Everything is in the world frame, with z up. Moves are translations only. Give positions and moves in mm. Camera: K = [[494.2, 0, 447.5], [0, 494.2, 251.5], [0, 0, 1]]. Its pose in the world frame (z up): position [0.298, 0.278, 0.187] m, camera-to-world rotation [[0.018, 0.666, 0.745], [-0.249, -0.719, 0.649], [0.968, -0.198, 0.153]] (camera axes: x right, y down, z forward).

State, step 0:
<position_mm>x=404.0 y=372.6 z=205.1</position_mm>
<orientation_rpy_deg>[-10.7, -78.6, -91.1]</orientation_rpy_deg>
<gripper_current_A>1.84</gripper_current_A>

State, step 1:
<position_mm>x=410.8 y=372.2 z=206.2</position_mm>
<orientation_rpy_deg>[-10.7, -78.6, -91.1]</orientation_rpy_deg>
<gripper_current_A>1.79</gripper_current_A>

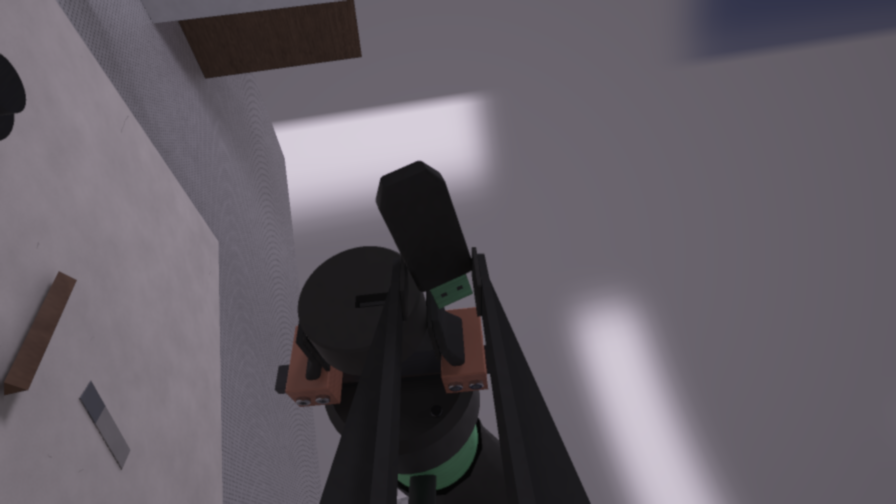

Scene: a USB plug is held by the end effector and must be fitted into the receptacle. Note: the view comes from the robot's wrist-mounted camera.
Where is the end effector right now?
x=410.8 y=372.2 z=206.2
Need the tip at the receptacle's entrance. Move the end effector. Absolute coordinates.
x=414.8 y=380.8 z=181.1
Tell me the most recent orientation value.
[-10.7, -78.6, -91.1]
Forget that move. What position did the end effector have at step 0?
x=404.0 y=372.6 z=205.1
